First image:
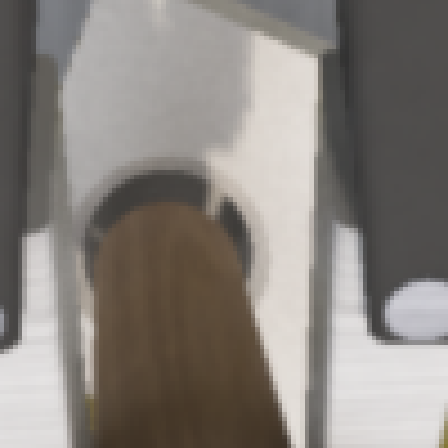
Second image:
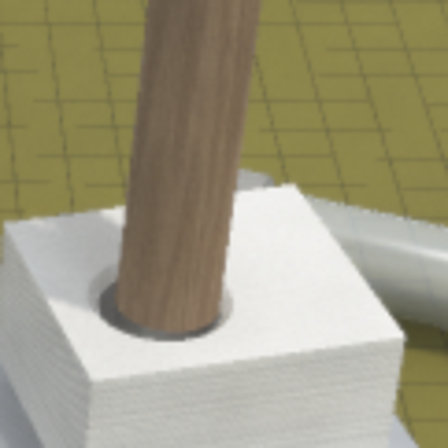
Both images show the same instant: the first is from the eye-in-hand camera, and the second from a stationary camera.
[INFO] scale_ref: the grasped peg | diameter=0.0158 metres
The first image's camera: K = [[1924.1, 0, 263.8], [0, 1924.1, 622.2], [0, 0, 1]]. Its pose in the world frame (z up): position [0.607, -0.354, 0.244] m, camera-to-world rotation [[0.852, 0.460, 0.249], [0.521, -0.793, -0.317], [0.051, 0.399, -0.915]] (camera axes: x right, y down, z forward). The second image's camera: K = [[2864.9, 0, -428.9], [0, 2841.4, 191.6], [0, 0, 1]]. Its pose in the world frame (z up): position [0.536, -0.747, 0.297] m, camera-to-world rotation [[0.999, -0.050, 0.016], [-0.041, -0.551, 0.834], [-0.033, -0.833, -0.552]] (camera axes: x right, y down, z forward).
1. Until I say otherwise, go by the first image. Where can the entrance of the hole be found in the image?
[168, 259]
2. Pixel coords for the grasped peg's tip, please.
[167, 275]
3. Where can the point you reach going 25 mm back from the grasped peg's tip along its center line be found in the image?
[175, 335]
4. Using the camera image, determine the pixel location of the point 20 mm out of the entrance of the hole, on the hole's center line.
[169, 305]
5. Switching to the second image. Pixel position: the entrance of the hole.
[160, 298]
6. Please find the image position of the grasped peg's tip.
[167, 302]
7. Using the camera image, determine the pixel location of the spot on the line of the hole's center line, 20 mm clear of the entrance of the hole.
[170, 191]
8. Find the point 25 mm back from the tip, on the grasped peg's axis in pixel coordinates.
[184, 164]
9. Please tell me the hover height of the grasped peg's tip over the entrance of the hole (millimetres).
0.4 mm
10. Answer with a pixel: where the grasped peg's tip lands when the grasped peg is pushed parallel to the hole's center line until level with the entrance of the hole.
[167, 304]
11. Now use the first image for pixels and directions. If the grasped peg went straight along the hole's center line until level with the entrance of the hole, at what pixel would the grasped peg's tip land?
[167, 274]
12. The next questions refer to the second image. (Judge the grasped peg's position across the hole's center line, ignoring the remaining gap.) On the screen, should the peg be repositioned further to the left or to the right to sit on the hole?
It should be repositioned further to the left.
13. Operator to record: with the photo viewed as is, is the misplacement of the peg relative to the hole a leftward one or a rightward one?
Rightward
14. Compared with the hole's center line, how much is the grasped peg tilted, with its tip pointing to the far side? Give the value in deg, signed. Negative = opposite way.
-1.1
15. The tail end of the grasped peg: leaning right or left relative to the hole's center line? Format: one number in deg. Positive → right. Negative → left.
0.9
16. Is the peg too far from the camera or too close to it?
Too close to the camera, by 1.2 mm.
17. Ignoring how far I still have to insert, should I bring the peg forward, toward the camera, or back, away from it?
I should bring it back.
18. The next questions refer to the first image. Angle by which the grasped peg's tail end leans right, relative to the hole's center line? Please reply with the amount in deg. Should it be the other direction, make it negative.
1.5
